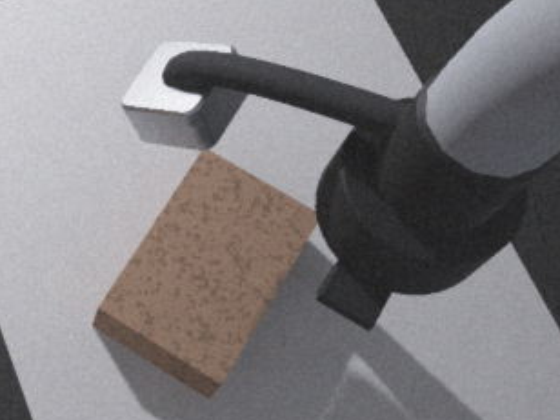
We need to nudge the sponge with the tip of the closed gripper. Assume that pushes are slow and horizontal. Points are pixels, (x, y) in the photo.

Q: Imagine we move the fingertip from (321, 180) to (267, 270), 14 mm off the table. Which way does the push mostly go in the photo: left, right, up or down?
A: down

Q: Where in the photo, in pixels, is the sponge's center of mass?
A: (206, 270)

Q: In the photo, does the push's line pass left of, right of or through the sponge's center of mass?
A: Right of it

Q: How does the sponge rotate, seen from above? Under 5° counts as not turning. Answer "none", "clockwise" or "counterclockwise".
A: clockwise
